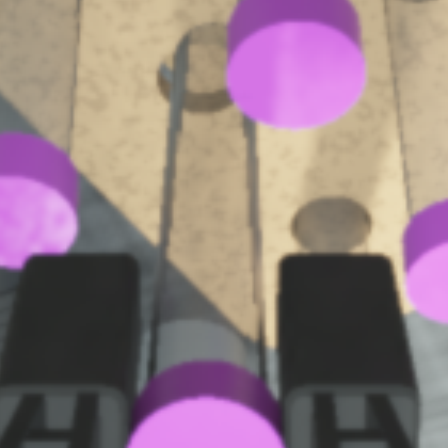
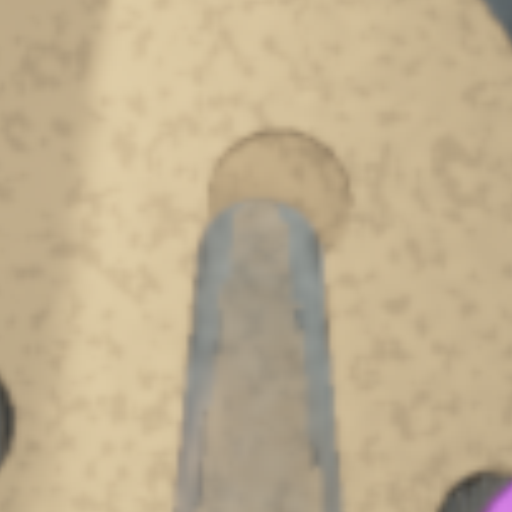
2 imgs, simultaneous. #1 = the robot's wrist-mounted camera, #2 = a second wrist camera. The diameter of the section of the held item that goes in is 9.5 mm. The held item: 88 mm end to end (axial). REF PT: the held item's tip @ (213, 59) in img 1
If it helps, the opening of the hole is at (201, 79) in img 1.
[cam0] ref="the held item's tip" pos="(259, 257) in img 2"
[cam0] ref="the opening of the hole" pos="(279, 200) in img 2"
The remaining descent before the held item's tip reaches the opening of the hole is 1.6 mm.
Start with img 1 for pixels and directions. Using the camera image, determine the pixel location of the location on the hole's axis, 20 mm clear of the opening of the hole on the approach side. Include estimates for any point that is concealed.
(201, 196)

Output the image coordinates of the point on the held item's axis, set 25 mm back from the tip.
(212, 138)

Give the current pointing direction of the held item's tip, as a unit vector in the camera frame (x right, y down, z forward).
[0.00, -0.48, 0.88]

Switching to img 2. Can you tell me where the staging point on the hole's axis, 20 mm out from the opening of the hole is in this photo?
(278, 173)

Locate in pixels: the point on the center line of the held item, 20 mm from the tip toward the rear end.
(259, 342)

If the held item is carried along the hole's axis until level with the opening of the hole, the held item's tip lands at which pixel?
(259, 259)

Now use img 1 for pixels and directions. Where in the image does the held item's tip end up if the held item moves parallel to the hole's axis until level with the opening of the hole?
(213, 50)

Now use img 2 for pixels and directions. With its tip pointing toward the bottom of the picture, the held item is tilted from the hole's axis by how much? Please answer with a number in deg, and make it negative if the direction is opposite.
-20

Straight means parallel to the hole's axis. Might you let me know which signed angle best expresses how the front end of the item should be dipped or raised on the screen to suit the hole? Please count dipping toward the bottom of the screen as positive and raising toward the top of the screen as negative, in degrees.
+20°

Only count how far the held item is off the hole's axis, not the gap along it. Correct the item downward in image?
No

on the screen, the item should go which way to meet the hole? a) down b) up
b
